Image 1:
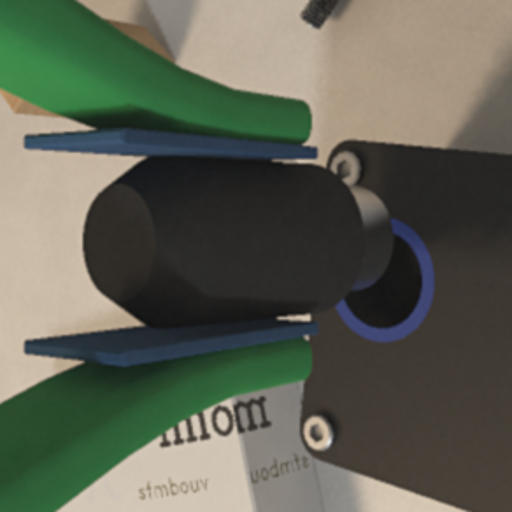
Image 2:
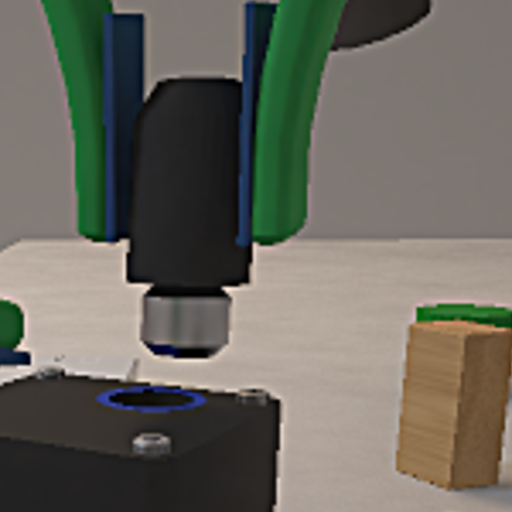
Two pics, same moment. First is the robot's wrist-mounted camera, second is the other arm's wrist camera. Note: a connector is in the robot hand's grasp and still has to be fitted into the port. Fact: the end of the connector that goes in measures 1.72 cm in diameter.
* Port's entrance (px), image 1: [379, 279]
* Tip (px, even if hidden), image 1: [361, 237]
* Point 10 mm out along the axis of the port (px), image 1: [346, 281]
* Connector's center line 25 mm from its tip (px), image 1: [256, 239]
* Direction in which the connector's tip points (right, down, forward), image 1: [0.70, 0.00, 0.71]
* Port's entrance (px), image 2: [151, 398]
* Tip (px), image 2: [183, 354]
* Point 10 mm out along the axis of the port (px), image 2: [152, 350]
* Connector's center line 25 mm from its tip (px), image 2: [190, 224]
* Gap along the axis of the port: 10 mm
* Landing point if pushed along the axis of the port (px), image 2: [181, 405]
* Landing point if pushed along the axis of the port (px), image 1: [394, 237]
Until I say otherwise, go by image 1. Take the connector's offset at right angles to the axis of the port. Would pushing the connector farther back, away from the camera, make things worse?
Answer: No
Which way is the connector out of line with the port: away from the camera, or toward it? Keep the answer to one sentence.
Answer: It is out of line toward the camera.
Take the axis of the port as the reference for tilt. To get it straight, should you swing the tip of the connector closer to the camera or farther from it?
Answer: farther
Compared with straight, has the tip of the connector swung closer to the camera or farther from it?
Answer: closer
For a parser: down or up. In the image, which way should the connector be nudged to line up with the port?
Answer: down
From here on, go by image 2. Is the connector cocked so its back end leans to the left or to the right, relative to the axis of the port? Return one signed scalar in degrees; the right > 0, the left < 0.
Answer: +1
